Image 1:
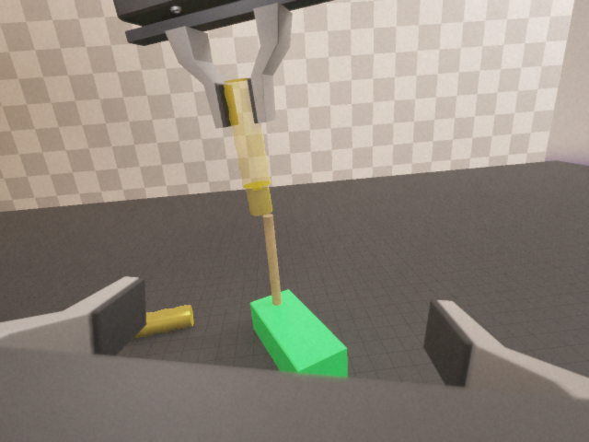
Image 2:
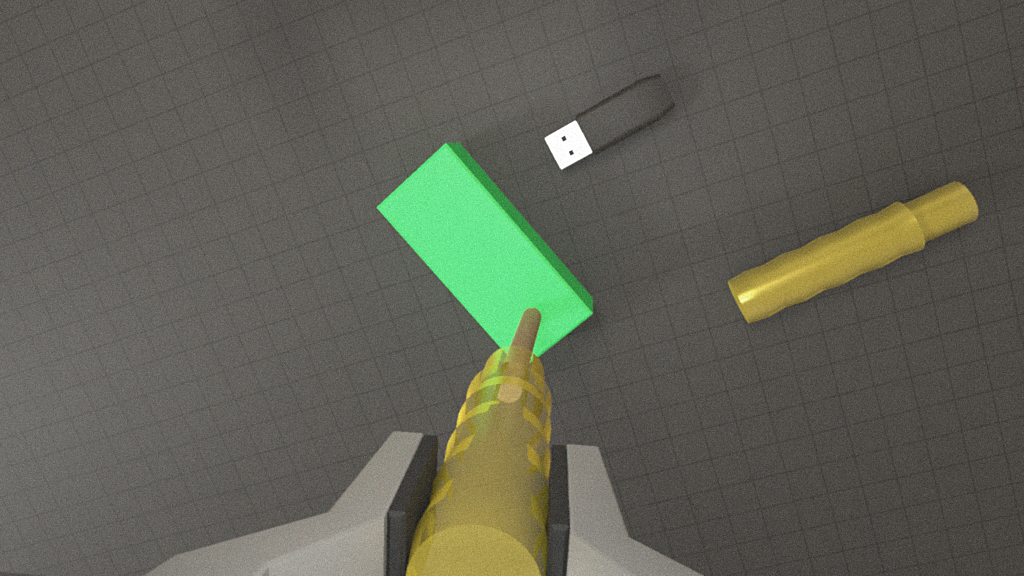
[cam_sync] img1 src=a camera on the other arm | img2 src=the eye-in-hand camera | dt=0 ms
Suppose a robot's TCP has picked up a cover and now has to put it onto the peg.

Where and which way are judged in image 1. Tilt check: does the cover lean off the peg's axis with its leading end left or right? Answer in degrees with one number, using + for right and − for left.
3.3
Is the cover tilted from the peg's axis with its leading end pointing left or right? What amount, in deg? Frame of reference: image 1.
3.3° right
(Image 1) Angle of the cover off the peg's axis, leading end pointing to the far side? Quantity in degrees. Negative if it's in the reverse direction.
0.5
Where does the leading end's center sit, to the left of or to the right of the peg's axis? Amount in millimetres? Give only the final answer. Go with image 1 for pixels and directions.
3.6 mm left
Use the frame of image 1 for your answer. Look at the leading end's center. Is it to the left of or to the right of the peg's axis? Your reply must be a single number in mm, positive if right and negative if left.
-3.6
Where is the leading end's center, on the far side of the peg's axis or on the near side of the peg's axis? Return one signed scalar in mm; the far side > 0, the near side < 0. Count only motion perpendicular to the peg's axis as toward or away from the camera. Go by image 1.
-4.3
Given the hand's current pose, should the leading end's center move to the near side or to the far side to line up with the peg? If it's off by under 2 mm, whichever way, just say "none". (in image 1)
far side
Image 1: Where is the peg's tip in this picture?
(267, 215)
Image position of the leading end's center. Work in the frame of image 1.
(261, 212)
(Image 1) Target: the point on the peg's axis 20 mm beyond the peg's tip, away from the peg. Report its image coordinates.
(264, 184)
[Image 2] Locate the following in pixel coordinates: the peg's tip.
(508, 389)
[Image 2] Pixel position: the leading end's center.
(514, 374)
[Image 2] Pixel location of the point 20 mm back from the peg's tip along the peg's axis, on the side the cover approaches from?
(496, 426)
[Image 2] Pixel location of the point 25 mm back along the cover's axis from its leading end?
(506, 417)
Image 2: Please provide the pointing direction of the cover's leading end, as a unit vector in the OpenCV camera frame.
[0.06, -0.19, 0.98]
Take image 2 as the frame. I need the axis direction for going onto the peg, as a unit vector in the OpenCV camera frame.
[0.11, -0.22, 0.97]
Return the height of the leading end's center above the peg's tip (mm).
4.0
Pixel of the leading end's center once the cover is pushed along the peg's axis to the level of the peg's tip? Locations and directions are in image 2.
(516, 368)
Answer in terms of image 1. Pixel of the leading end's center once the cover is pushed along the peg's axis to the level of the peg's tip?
(262, 218)
